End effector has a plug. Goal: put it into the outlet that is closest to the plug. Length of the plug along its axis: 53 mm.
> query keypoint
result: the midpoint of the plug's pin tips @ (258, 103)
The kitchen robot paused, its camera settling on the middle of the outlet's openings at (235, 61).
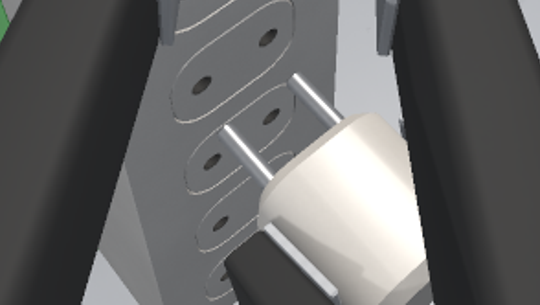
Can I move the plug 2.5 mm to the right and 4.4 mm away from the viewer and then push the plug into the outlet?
Yes. It's already straight, so go ahead.
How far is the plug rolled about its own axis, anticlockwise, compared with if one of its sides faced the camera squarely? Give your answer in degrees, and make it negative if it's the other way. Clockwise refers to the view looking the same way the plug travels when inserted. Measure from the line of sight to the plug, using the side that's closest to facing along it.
-18
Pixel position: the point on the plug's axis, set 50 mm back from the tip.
(420, 280)
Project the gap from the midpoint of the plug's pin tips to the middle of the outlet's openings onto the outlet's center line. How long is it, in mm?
13.3 mm
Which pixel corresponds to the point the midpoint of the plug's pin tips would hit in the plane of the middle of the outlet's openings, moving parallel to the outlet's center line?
(221, 62)
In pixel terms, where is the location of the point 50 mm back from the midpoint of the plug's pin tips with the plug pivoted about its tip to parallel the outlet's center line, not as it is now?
(420, 280)
